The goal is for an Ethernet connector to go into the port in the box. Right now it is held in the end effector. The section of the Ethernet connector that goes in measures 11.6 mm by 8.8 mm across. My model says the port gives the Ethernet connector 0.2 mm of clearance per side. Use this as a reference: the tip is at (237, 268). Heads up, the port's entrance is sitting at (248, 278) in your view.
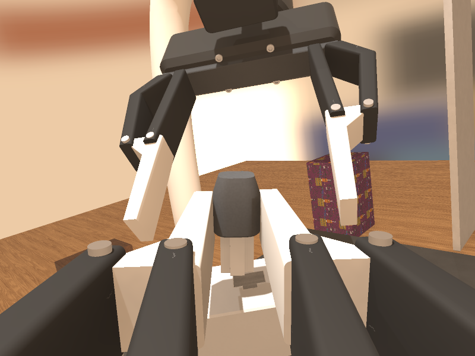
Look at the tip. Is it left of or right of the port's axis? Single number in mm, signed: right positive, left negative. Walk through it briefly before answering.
Tip at (237, 268), port at (248, 278)
Gap along the axis ≈ 8.2 mm
Pushed straight in, it lands at (240, 286)
Its miss has a component of 9.8 px left
Scale that way ≈ 2.65 px/mm
Offset = 9.8 / 2.65 = 3.7 mm
Answer: -3.7
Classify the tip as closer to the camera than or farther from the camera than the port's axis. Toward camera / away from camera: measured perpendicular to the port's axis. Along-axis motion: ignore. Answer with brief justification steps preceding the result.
Tip at (237, 268), port at (248, 278)
Gap along the axis ≈ 8.2 mm
Pushed straight in, it lands at (240, 286)
Its miss has a component of 6.3 px closer to the camera
Scale that way ≈ 1.7 px/mm
Offset = 6.3 / 1.7 = 3.7 mm
Answer: closer
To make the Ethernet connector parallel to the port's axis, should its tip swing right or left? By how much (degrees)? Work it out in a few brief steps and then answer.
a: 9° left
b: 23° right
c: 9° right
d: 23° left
Tip at (237, 268)
30 mm back along its center line: (236, 188)
If it were straight, that would be at (223, 193)
The difference has a component of 13.6 px right
At about 2.96 px/mm, that's 13.6 / 2.96 = 4.6 mm
Its back end leans asin(4.6 / 30) = 9° that way, so its tip points left
Answer: c
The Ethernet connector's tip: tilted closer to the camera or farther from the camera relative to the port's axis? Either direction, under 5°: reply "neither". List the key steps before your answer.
If it were straight, the Ethernet connector would be seen about 54° from end-on
It's seen about 62° from end-on
Its back end leans 62 - 54 = 8° farther from the camera, so its tip points closer to the camera
Answer: closer
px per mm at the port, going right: 2.6
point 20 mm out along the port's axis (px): (241, 233)
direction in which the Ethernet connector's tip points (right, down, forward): [0.01, 0.97, 0.23]
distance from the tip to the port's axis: 5.2 mm
